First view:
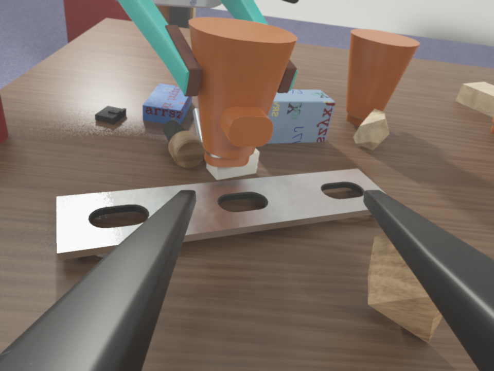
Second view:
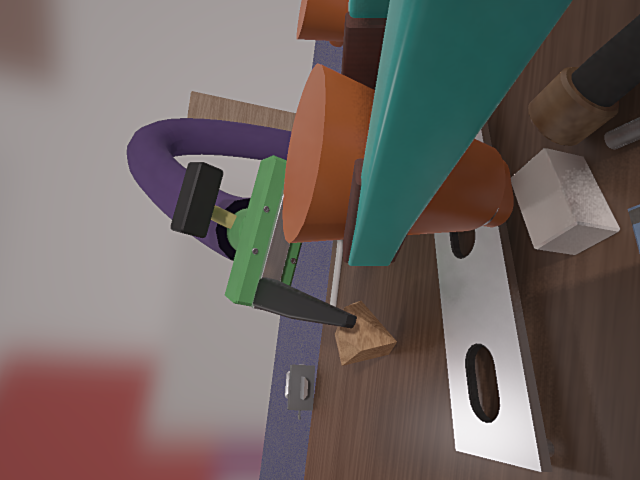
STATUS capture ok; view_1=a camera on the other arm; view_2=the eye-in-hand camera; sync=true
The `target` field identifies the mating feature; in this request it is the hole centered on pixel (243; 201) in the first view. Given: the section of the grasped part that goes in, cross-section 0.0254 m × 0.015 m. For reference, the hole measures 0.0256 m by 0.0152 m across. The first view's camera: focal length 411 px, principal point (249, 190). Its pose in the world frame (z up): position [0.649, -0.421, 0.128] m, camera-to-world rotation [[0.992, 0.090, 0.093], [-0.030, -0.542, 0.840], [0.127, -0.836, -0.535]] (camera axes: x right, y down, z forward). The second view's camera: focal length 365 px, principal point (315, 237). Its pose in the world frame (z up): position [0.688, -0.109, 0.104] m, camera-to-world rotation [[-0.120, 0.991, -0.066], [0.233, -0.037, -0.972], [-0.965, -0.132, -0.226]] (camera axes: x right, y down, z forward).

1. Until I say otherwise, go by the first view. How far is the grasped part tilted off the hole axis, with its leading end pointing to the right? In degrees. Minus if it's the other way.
-1
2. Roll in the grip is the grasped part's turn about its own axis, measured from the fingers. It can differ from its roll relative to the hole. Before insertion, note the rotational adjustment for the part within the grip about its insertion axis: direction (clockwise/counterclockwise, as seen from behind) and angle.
Counterclockwise, 9°
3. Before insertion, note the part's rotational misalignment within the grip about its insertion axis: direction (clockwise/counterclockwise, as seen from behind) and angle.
Clockwise, 9°
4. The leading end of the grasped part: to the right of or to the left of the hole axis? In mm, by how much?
left, 11.6 mm
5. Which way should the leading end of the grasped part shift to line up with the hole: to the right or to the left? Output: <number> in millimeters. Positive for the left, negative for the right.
-11.6
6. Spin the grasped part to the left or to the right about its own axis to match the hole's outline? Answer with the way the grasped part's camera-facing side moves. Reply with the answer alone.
right
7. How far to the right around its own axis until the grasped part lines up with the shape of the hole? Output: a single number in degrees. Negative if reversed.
4
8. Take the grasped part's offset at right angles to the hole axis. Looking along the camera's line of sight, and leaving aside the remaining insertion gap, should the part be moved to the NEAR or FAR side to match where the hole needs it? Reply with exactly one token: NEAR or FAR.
NEAR
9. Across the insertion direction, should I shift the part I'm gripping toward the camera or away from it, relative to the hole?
I should shift it toward the camera.
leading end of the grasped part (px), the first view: (226, 161)
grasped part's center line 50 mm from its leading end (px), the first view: (237, 72)
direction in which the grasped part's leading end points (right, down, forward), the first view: [-0.14, 0.85, 0.51]
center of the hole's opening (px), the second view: (461, 228)
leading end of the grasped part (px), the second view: (495, 192)
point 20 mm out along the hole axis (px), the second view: (418, 221)
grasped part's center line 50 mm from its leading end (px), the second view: (363, 168)
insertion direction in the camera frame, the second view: [0.97, 0.13, 0.23]
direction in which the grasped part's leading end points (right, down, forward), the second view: [0.96, 0.12, 0.25]
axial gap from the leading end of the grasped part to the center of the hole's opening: 7.1 mm
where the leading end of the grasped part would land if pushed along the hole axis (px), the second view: (513, 196)
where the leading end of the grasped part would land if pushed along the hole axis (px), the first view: (225, 171)
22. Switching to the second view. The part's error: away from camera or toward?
Toward the camera.
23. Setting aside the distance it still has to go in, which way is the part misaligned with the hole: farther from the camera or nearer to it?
Nearer
